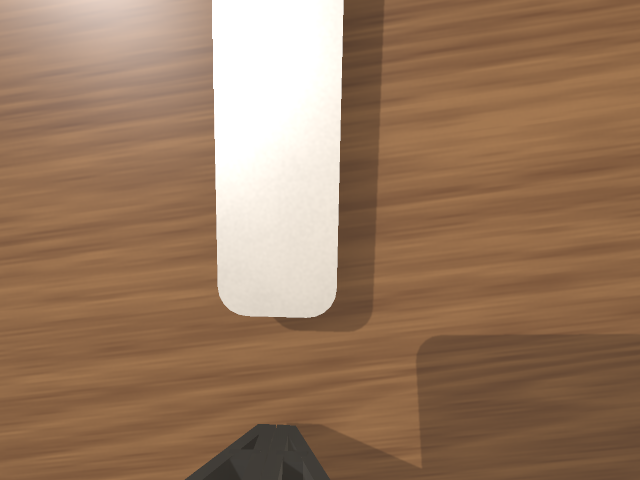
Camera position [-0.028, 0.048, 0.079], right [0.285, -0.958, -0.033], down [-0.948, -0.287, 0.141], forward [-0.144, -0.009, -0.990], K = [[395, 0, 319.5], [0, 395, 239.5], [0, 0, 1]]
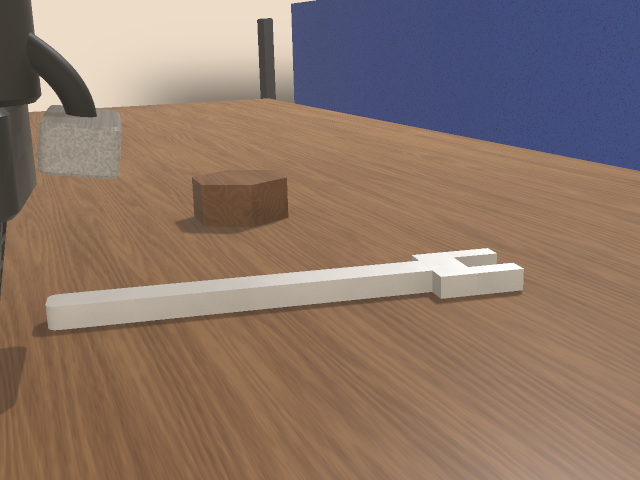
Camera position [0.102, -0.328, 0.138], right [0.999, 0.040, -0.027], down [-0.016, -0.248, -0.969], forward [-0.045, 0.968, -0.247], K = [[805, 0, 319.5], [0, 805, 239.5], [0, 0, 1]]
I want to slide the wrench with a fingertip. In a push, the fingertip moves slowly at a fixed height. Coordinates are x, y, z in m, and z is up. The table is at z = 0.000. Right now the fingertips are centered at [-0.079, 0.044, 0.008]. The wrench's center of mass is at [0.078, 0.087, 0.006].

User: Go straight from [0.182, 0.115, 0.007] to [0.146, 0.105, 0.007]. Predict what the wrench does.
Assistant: It slides along with almost no turn.
